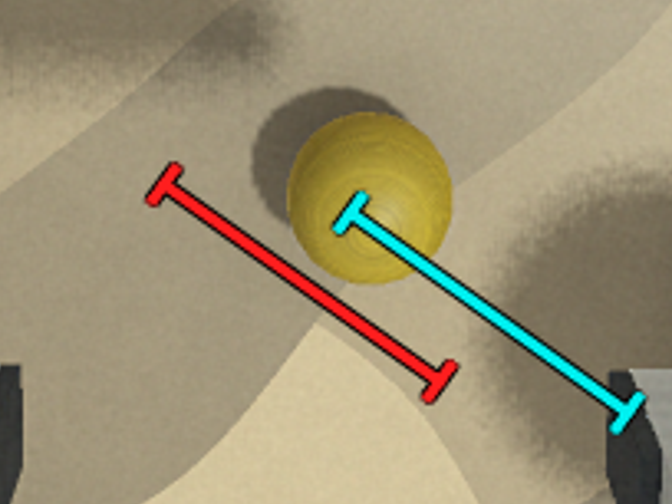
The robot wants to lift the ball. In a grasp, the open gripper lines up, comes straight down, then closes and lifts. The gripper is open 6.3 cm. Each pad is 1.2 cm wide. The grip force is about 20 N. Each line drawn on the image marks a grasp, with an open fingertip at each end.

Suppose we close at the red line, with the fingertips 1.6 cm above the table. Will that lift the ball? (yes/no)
no
